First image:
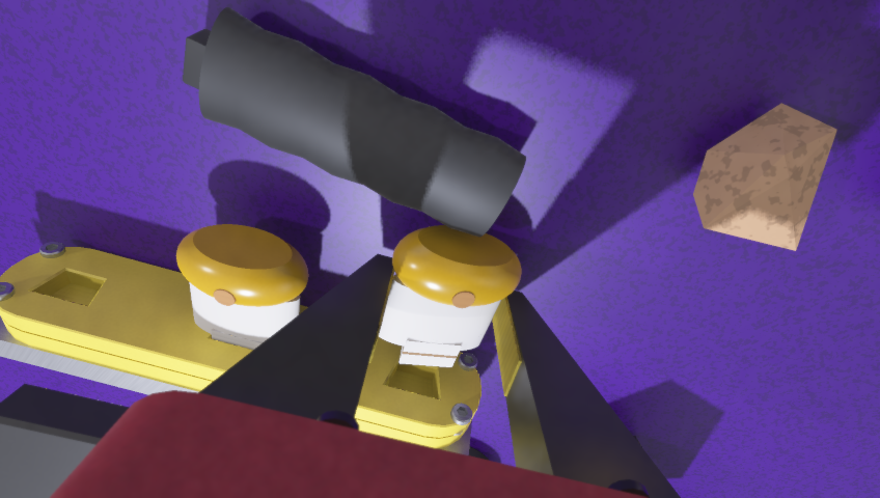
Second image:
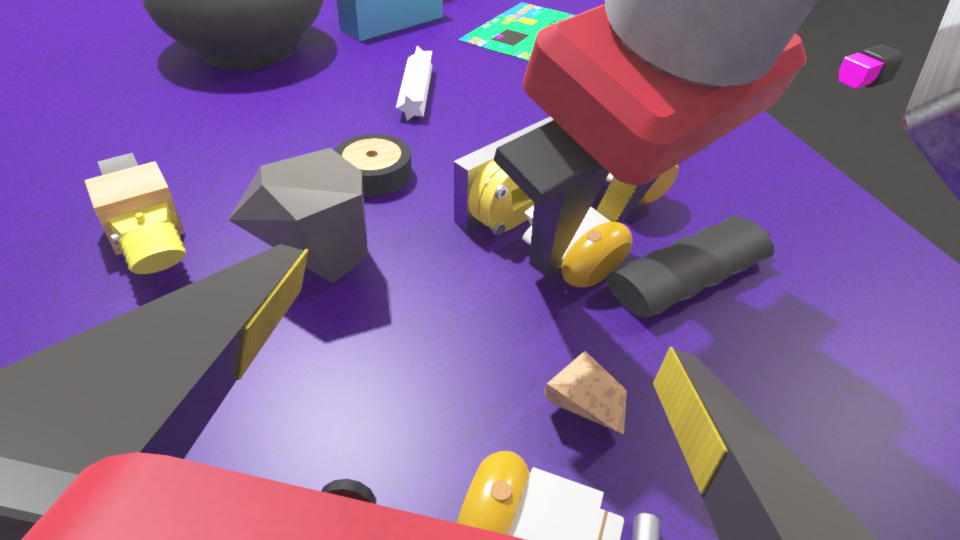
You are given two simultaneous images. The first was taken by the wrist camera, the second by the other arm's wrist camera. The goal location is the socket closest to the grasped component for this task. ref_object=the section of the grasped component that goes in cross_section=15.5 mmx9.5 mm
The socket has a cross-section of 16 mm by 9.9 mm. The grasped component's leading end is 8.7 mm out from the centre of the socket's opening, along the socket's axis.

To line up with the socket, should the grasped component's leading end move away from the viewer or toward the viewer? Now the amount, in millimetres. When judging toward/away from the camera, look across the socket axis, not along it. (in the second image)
Toward, 1.4 mm
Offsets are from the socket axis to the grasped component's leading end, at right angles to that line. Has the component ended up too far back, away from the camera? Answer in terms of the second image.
Yes
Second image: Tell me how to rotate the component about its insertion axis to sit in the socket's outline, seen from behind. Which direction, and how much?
Clockwise, 15.5 degrees
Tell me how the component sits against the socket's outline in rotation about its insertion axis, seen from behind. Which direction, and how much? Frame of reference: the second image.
Counterclockwise, 15.5 degrees
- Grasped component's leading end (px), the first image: [423, 352]
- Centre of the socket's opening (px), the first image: [415, 376]
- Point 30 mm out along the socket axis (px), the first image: [438, 308]
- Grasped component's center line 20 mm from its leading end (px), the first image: [443, 303]
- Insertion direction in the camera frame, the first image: [-0.23, 0.75, 0.62]
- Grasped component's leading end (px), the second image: [538, 208]
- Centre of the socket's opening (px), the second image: [524, 194]
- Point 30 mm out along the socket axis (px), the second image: [578, 228]
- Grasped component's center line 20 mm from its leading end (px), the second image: [573, 235]
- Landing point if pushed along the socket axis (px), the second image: [523, 199]
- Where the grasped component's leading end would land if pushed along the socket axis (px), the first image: [417, 370]
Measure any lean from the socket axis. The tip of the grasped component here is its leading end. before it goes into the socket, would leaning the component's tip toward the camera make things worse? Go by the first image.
yes
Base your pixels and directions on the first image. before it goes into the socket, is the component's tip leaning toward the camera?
yes
